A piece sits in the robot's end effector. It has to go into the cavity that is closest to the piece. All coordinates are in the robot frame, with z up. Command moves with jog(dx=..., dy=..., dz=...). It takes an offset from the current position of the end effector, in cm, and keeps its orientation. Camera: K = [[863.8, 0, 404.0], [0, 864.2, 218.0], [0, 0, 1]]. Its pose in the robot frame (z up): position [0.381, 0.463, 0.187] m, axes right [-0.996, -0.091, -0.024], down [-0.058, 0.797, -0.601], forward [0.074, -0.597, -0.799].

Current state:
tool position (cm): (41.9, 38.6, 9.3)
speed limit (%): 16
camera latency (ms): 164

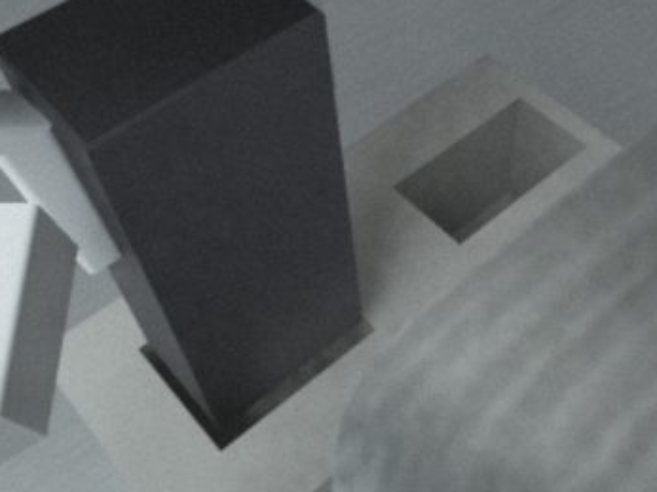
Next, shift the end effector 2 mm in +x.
jog(dx=0.2, dy=0.0, dz=0.0)

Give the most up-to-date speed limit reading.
16%
